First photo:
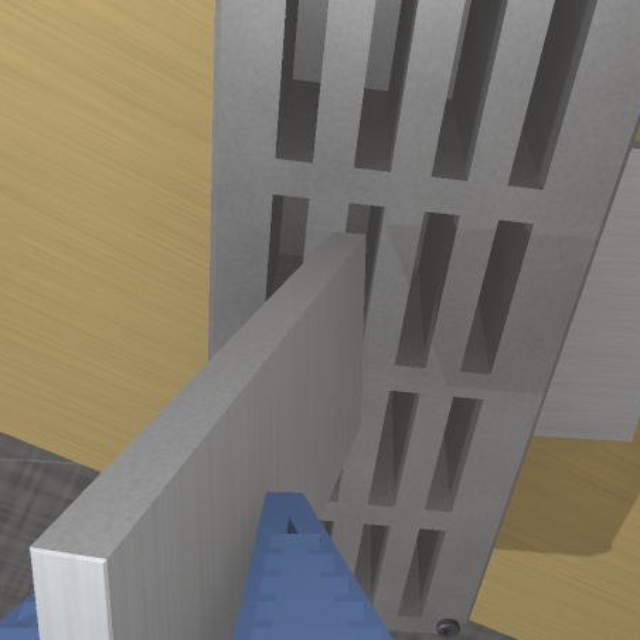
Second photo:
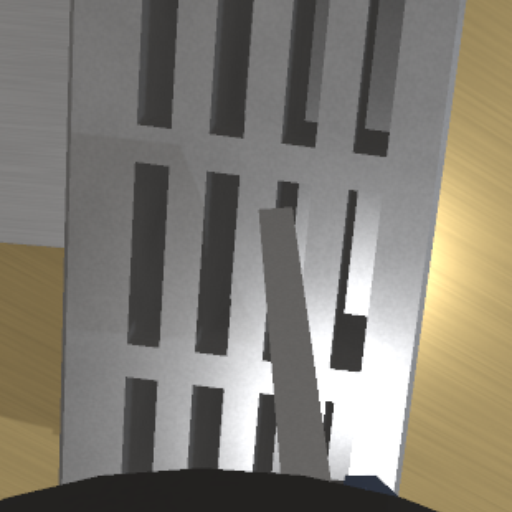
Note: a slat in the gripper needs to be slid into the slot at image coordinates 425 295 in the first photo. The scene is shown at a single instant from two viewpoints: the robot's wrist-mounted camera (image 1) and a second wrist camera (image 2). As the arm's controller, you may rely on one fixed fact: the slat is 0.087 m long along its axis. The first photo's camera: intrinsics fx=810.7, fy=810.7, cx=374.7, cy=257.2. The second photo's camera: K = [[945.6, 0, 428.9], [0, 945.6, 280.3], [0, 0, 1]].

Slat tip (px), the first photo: (347, 331)
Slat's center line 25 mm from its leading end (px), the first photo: (309, 394)
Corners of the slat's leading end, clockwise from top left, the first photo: (333, 231), (366, 234), (361, 425), (330, 421)
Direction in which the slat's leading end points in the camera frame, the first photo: [0.19, -0.28, 0.94]
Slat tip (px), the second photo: (281, 293)
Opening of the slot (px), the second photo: (217, 266)
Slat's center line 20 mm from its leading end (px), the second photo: (289, 364)
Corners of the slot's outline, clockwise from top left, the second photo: (206, 171), (240, 175), (226, 356), (194, 352)
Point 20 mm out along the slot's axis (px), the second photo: (191, 297)
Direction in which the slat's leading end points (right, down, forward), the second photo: [-0.19, -0.56, 0.81]
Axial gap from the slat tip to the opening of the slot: 12.5 mm
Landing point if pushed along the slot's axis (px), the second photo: (291, 274)
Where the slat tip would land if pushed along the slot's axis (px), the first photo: (349, 288)

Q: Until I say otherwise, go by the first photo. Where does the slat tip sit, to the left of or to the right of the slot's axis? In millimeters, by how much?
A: Left, 14.1 mm

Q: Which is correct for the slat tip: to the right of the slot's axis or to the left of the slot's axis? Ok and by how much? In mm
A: Left, 14.1 mm

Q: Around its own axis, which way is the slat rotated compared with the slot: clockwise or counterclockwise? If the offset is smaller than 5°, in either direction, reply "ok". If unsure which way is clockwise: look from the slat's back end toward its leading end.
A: Counterclockwise

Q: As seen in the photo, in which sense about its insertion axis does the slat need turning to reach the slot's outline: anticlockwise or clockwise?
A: clockwise

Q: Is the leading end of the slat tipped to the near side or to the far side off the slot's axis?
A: Far side

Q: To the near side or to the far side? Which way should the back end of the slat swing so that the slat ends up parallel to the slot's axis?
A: Far side

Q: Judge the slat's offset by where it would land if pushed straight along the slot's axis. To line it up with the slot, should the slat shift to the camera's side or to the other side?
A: the other side

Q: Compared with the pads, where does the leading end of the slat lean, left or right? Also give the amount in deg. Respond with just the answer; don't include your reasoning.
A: Right, 11°
